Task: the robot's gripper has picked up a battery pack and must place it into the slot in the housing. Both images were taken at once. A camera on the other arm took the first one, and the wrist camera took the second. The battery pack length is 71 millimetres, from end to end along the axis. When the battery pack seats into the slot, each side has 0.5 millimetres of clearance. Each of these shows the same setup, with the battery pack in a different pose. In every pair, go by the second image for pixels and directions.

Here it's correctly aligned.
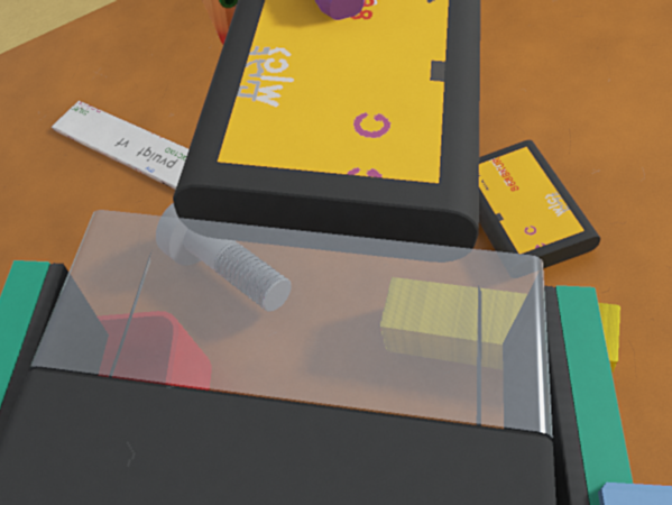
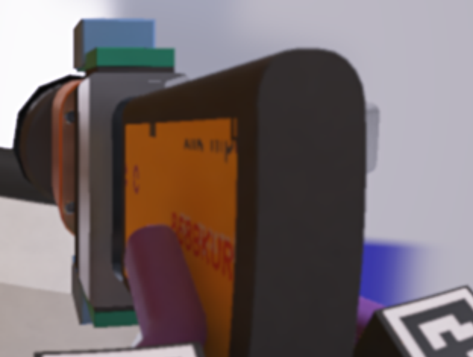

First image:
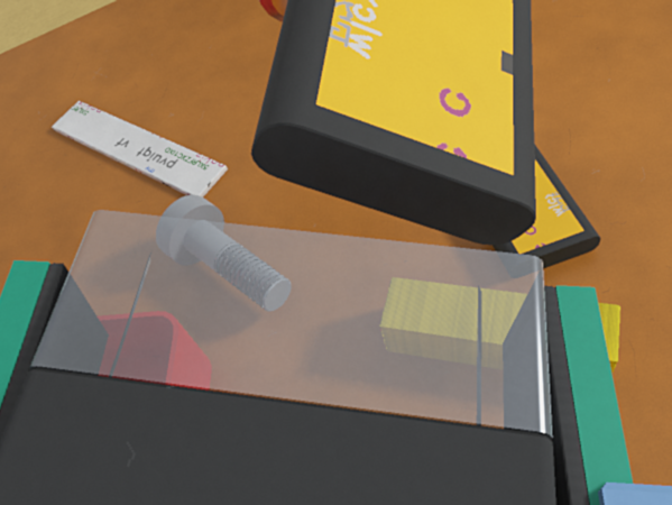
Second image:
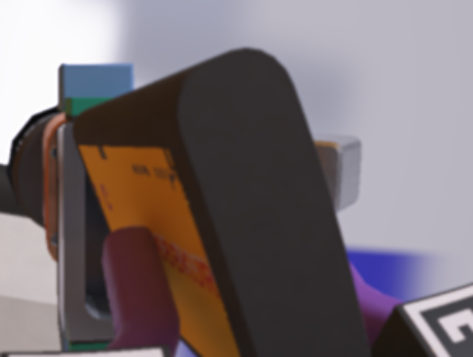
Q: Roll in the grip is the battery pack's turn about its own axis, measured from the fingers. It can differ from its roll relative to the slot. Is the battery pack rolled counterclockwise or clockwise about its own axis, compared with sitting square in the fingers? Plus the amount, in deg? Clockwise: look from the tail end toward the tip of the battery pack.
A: Counterclockwise, 20.8°
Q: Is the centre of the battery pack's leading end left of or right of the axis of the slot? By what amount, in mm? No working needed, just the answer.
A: Right, 1 mm
